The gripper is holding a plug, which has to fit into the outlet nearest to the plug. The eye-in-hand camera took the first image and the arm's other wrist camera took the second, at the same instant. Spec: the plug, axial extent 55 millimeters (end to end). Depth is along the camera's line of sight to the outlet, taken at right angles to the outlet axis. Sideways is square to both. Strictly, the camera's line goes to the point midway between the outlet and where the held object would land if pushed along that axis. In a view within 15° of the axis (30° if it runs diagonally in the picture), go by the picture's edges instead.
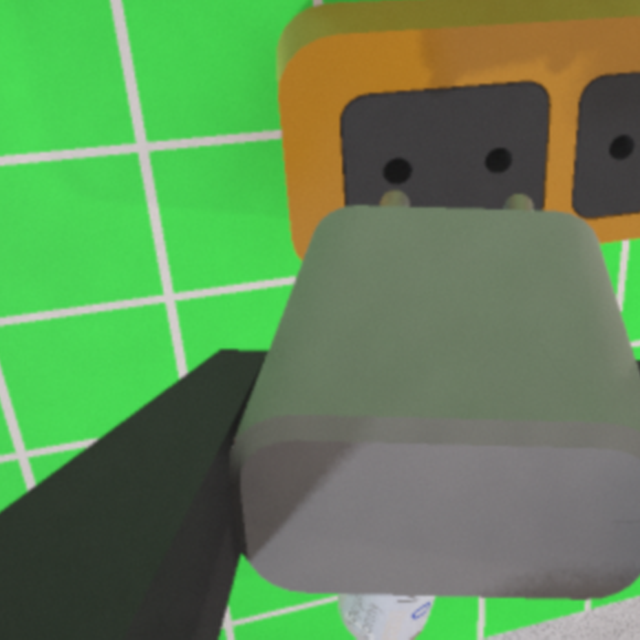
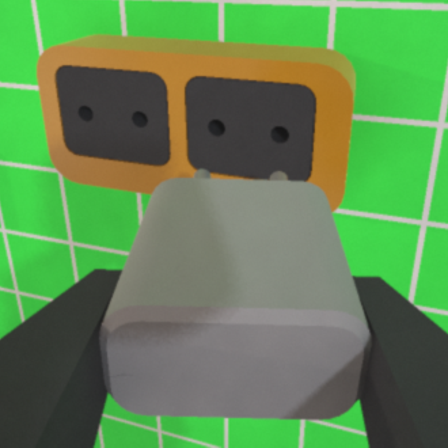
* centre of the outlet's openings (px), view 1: [449, 166]
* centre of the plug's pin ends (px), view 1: [457, 203]
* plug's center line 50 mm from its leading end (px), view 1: [448, 476]
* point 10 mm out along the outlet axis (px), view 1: [462, 191]
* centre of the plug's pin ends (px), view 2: [240, 176]
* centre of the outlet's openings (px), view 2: [247, 131]
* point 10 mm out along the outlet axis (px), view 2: [238, 144]
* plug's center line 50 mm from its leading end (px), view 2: [235, 343]
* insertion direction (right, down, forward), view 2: [0.26, -0.33, 0.91]
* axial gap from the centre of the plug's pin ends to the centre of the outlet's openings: 20 mm
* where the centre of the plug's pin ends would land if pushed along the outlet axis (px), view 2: [259, 145]
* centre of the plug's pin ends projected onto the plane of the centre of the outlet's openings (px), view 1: [430, 147]

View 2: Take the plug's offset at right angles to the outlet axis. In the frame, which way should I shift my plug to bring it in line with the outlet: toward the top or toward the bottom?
top

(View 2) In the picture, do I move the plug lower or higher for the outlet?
Move it higher in the picture.

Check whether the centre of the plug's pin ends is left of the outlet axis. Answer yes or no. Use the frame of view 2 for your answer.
no

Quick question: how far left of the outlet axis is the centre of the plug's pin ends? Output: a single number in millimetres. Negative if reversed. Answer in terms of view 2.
-3

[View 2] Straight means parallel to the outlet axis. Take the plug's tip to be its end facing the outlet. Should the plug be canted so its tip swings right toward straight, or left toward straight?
Right

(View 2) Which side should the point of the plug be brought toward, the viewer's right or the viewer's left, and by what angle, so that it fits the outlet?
The viewer's right, 15°
